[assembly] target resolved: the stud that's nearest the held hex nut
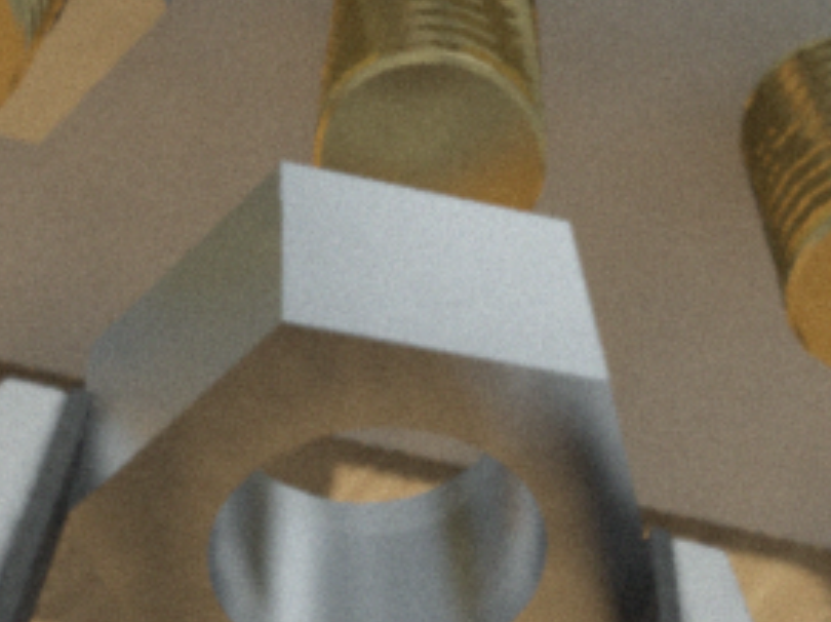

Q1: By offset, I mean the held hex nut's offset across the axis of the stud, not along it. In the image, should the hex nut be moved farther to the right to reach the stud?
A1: Yes
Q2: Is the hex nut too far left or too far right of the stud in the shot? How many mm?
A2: Left, 3.7 mm
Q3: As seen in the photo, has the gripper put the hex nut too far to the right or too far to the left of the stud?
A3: It has put it too far to the left.
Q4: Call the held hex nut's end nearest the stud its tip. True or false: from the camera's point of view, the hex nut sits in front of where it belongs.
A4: False
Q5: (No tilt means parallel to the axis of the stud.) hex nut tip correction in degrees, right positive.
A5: 5
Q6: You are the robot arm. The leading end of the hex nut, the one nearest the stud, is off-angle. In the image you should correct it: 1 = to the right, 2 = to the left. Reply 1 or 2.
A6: 1
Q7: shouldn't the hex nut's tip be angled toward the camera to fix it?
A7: no
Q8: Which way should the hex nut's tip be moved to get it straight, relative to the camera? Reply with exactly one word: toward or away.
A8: away
